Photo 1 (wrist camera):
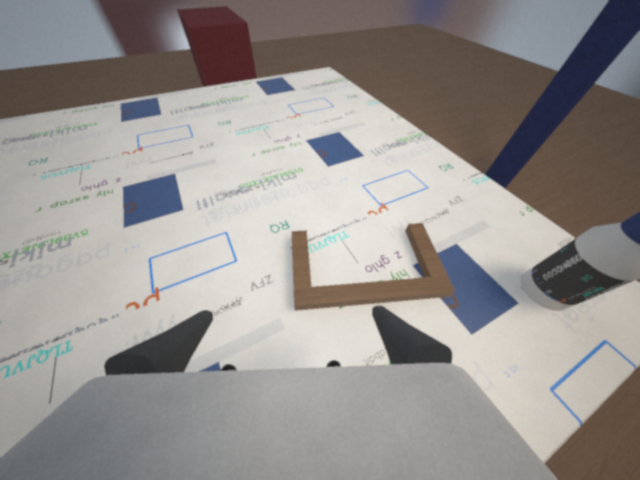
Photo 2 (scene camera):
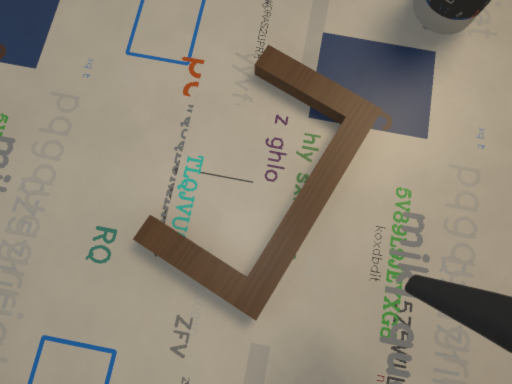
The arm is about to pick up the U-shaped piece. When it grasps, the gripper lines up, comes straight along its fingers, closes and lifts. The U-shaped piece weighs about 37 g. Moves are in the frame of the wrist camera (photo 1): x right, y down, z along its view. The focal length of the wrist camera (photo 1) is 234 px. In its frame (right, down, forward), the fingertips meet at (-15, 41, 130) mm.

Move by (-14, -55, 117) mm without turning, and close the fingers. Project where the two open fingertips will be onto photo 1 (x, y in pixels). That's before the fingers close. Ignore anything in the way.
(250, 227) and (334, 226)

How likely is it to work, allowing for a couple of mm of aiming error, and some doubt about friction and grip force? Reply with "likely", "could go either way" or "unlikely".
unlikely

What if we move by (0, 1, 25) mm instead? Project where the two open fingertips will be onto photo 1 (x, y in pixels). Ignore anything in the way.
(230, 305) and (363, 301)

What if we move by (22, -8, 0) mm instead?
(252, 300) and (410, 296)

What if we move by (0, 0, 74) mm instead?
(252, 288) and (353, 285)

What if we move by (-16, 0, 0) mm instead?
(184, 316) and (344, 311)

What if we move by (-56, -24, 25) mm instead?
(145, 267) and (279, 264)

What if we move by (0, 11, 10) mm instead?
(220, 329) and (368, 324)

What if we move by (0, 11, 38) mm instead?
(237, 313) and (360, 310)

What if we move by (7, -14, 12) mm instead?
(233, 285) and (378, 282)
